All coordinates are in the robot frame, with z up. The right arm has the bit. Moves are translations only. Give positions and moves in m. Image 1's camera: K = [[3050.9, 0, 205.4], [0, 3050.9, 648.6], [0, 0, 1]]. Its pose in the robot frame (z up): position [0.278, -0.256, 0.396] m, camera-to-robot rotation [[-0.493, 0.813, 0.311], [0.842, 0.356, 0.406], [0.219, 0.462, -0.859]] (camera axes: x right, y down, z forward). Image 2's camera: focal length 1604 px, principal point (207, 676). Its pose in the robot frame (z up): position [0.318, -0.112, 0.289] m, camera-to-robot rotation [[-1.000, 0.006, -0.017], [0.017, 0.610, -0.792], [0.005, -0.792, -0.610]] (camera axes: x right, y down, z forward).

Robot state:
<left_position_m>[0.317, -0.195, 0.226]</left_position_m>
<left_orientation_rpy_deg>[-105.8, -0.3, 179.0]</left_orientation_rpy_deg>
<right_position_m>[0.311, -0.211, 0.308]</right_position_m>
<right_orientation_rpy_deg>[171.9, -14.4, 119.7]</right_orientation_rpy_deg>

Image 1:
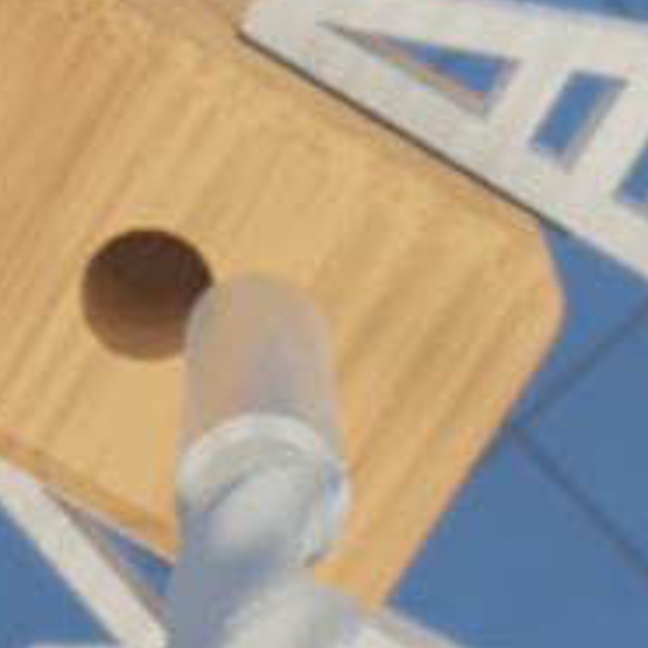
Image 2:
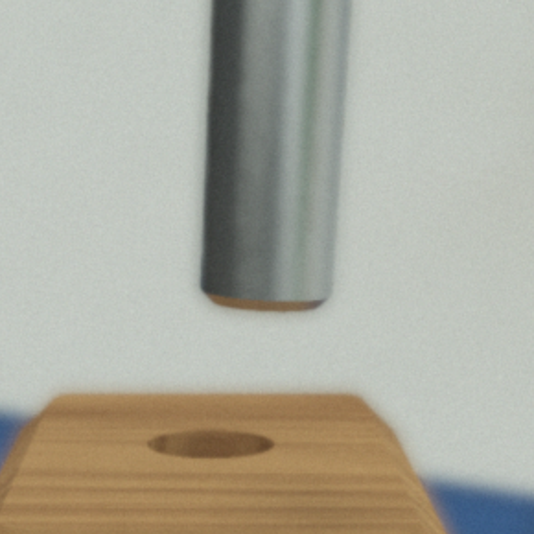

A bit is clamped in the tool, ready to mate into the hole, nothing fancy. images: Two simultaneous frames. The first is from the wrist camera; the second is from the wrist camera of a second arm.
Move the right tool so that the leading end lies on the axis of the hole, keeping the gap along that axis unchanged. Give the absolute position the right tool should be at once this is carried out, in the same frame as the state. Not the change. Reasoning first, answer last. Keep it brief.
Now at [0.311, -0.211, 0.308]
Move by [0.003, -0.005, -0.002]
x: 0.311 + 0.003 = 0.314
y: -0.211 - 0.005 = -0.216
z: 0.308 - 0.002 = 0.306
Final answer: [0.314, -0.216, 0.306]
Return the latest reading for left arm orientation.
[-105.8, -0.3, 179.0]
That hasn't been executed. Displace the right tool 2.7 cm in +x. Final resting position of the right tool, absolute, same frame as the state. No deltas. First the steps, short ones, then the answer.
Now at [0.311, -0.211, 0.308]
Move by [0.027, 0.000, 0.000]
x: 0.311 + 0.027 = 0.338
y: -0.211 + 0.000 = -0.211
z: 0.308 + 0.000 = 0.308
Final answer: [0.338, -0.211, 0.308]
